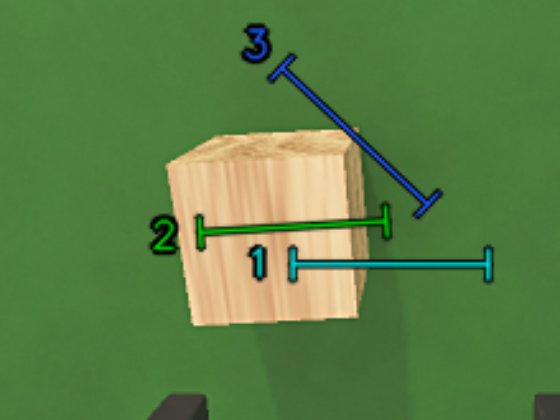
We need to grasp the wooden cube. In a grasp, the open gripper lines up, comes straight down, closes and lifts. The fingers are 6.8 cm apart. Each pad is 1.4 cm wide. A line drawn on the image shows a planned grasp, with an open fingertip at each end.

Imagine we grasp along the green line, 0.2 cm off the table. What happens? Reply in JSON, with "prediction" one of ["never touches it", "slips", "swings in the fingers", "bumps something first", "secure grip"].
{"prediction": "secure grip"}
